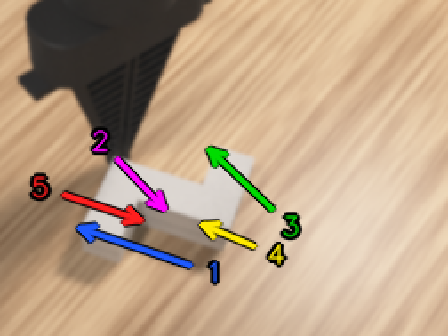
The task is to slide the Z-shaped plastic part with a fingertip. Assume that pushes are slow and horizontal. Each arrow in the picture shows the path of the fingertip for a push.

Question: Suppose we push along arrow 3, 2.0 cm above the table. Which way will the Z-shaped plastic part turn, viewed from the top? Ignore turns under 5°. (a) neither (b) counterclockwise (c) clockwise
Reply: b
